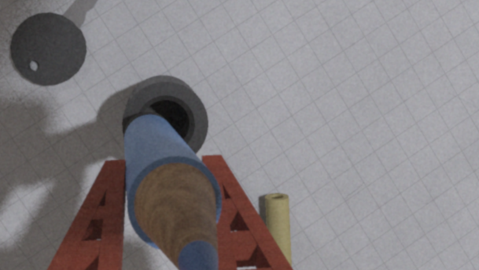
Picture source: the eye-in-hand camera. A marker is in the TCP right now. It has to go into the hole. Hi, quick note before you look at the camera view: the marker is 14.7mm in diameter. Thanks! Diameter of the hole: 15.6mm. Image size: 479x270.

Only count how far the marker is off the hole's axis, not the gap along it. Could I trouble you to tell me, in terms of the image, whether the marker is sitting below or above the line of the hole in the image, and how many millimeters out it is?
Below, 2.7 mm
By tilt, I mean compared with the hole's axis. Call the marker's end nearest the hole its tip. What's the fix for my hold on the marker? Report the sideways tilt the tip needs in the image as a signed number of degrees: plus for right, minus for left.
3°
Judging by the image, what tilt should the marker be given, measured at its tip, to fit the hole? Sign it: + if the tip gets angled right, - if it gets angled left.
3°
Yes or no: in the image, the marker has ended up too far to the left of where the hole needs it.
Yes
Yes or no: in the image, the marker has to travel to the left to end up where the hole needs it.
No
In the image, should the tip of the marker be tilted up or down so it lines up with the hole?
up
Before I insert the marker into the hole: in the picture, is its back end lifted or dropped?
Lifted
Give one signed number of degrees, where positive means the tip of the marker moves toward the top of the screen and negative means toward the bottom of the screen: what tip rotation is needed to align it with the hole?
4
